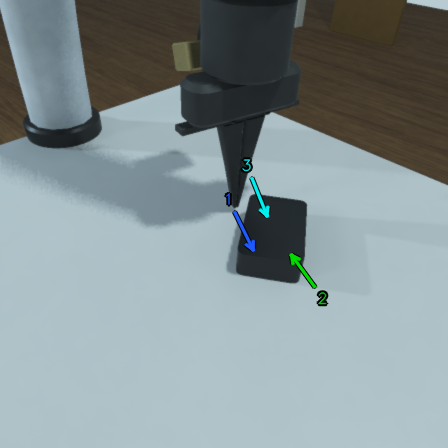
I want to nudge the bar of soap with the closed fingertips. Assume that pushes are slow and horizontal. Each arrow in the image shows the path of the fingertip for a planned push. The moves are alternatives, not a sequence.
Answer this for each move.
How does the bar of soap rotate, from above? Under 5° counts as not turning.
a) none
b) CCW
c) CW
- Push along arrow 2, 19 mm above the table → a
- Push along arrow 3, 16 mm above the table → a
